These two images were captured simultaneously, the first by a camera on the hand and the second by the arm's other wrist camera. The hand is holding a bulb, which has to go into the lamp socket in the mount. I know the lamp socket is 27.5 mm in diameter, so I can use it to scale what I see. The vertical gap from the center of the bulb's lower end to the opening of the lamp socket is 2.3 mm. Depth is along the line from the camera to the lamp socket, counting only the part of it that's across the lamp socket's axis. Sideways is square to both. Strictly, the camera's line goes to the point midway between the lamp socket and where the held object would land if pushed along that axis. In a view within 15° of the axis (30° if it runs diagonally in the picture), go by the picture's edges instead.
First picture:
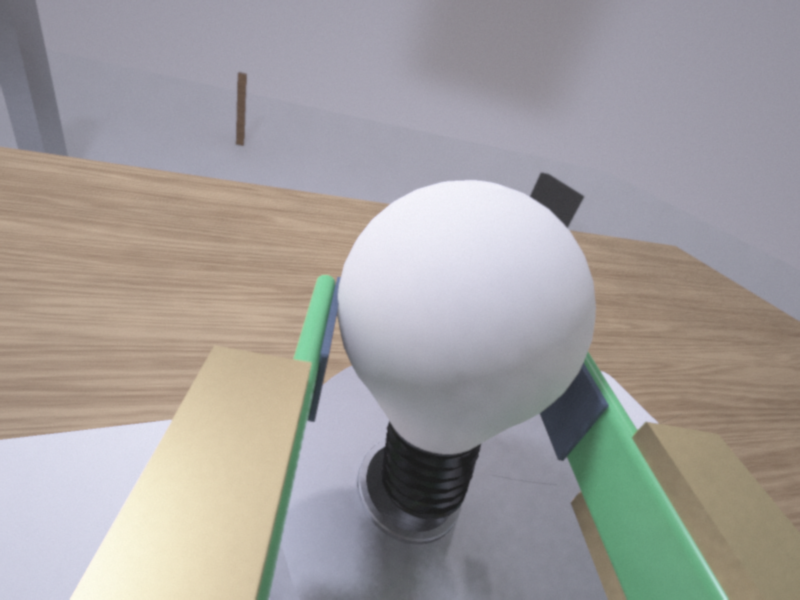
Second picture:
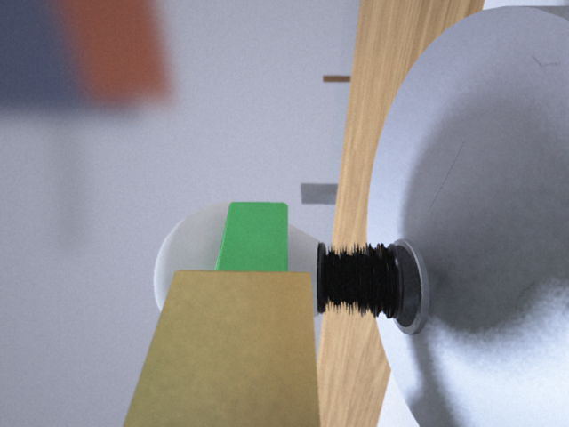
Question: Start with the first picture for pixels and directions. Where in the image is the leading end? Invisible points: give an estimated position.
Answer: (423, 480)
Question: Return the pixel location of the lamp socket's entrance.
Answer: (411, 482)
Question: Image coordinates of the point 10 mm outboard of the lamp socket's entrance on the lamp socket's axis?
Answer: (420, 463)
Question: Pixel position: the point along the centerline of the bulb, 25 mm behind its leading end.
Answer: (436, 416)
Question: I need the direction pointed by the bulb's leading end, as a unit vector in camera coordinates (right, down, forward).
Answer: [-0.10, 0.89, 0.45]
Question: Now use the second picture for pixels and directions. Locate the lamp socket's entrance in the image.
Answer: (400, 284)
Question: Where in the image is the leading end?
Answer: (396, 280)
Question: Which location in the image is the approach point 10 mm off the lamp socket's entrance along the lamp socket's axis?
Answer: (371, 284)
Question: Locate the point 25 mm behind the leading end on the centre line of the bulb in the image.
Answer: (321, 277)
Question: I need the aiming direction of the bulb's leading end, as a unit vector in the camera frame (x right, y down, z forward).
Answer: [0.98, 0.00, -0.20]
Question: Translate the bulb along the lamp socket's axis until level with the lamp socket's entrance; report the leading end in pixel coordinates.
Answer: (402, 280)
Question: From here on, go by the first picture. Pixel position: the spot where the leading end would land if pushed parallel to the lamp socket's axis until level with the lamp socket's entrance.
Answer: (421, 484)
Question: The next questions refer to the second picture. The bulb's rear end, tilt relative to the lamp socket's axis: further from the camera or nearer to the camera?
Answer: further
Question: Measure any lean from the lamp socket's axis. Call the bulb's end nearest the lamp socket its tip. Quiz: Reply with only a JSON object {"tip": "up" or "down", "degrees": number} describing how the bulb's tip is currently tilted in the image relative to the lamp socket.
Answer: {"tip": "down", "degrees": 2}
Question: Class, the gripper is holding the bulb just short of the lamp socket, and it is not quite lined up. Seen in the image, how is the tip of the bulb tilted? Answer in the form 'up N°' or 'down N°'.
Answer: down 2°
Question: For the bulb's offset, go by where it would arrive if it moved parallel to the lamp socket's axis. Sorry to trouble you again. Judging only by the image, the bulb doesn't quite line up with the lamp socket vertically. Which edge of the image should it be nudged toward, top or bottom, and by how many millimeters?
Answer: Bottom, 1.5 mm
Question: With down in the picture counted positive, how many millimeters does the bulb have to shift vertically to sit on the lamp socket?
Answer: 1.5 mm
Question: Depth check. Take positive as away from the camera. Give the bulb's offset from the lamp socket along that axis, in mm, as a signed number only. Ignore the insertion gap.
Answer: -2.8
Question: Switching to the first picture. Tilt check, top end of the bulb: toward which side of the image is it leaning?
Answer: Left
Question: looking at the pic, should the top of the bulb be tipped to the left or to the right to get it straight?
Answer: right
